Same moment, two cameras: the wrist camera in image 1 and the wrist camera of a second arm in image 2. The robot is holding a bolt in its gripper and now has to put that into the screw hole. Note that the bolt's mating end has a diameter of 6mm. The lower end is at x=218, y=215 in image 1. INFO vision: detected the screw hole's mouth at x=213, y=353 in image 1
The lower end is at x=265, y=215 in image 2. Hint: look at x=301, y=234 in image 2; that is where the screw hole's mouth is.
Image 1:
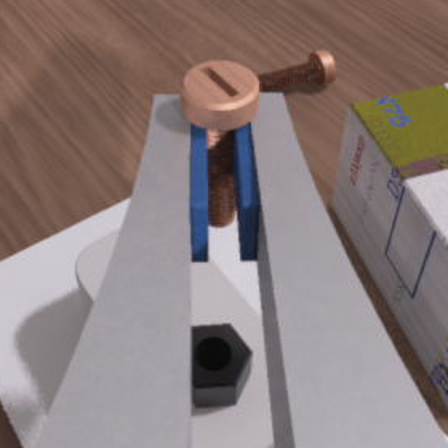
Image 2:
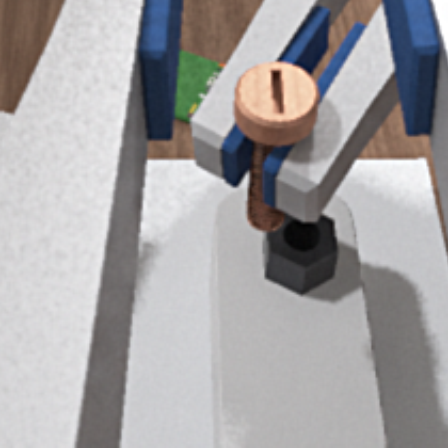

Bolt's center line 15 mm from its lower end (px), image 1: x=219, y=150
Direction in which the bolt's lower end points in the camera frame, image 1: [0.00, 0.75, 0.66]
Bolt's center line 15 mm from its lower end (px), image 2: x=271, y=154
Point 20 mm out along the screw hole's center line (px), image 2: x=314, y=160
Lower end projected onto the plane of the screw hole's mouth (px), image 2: x=255, y=293
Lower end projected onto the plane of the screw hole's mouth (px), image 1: x=217, y=285
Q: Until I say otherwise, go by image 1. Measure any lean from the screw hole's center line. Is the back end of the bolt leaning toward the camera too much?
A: No
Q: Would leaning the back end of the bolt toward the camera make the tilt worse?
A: No
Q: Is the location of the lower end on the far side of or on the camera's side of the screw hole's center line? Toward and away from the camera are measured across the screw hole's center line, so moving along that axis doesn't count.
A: Far side
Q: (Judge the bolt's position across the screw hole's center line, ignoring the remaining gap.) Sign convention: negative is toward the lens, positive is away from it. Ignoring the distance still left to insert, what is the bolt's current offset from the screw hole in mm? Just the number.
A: 14.0
